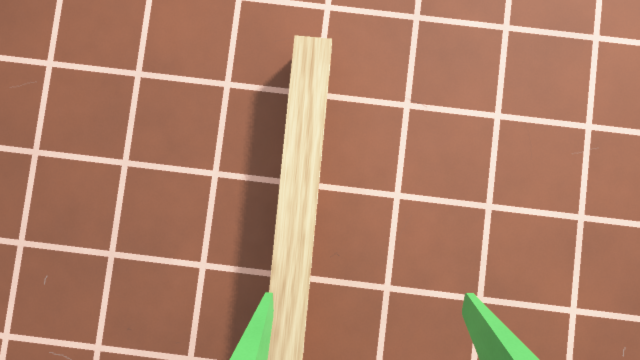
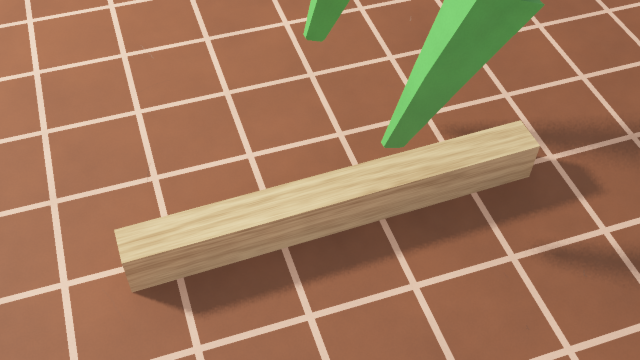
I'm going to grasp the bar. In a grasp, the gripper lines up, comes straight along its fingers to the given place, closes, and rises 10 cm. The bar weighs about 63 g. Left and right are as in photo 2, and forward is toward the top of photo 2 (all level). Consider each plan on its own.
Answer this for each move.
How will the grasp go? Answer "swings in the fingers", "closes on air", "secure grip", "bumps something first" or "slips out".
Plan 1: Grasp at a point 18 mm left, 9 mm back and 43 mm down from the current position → bumps something first
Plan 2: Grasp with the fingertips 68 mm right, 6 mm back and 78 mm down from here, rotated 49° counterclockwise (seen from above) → bumps something first
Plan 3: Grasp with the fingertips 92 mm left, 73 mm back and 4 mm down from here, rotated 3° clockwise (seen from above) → closes on air
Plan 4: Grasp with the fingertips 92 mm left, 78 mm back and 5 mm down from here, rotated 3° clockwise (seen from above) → closes on air
